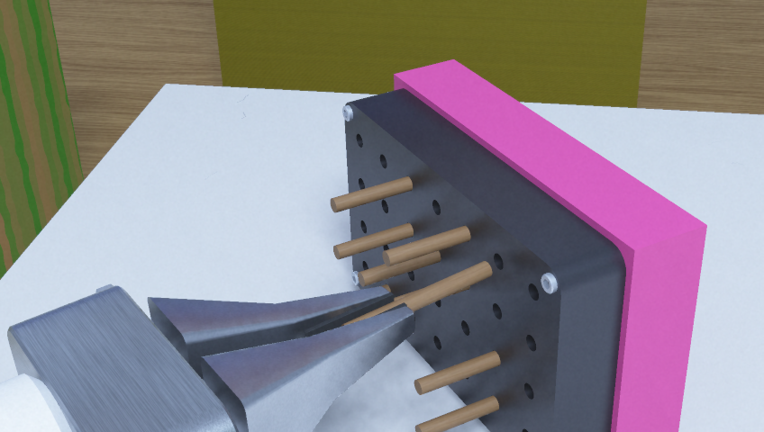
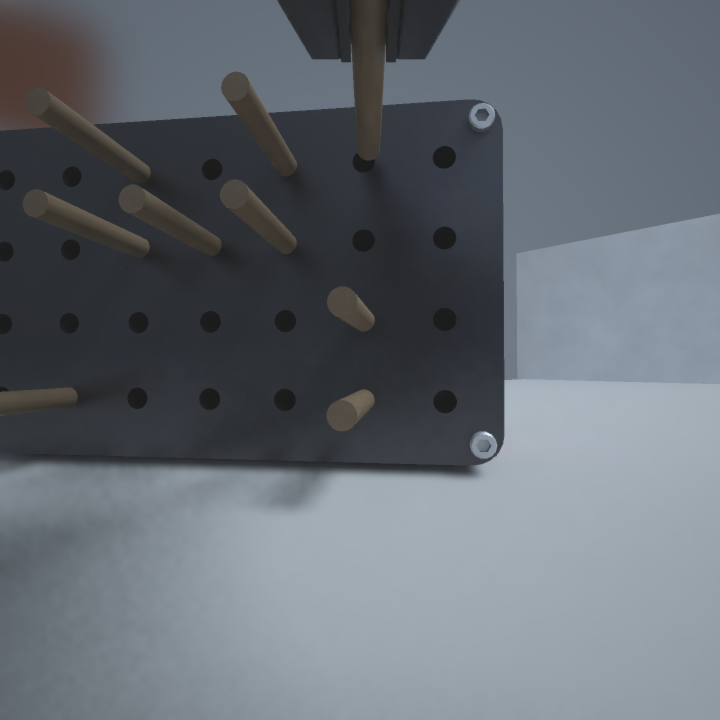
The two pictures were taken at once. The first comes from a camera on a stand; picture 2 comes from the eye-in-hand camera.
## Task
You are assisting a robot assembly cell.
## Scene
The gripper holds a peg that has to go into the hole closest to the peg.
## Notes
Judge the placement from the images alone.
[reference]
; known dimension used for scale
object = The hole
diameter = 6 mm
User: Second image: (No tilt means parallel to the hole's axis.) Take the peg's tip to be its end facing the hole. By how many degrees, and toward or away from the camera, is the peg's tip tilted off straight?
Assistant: 3 degrees, away from the camera.
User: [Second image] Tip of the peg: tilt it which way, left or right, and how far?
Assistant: 6° to the right
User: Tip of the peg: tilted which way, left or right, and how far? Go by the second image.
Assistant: 6° to the left
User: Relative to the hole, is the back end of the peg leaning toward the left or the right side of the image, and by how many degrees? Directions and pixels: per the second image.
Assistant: Toward the right side, 6 degrees
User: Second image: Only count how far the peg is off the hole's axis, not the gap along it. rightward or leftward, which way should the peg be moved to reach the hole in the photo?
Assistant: leftward
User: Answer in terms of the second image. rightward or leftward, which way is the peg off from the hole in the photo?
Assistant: rightward
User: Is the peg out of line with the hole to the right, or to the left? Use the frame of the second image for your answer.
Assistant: right
